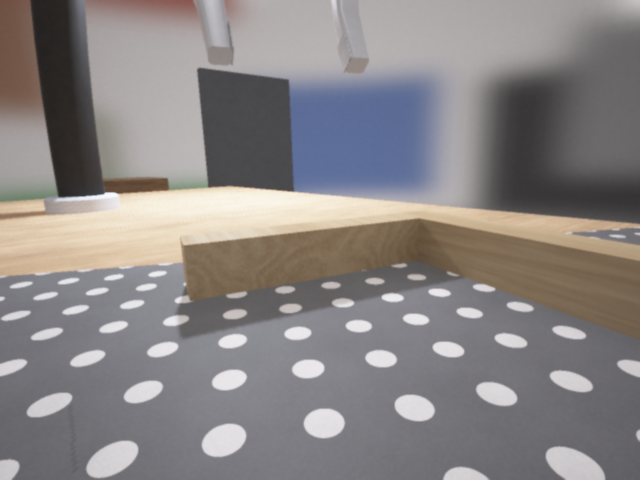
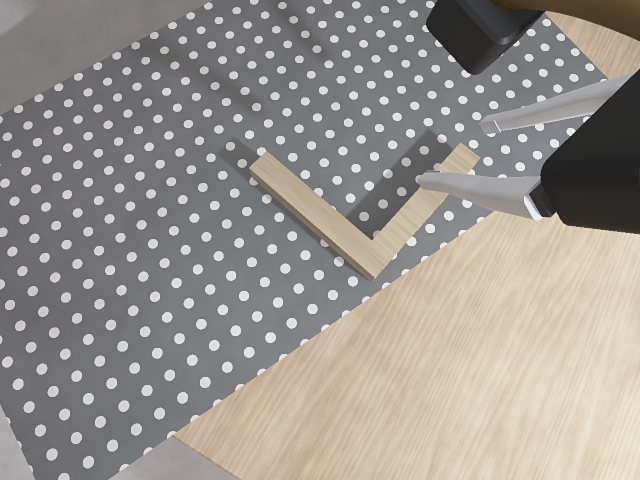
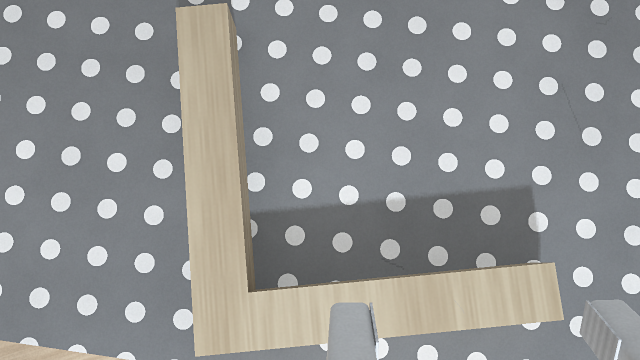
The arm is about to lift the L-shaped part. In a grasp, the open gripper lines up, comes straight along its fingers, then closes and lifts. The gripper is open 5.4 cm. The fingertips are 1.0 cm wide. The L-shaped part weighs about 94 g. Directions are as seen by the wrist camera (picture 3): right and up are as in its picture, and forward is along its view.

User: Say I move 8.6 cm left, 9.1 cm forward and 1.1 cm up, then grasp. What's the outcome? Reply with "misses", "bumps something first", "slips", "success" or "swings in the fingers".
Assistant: success
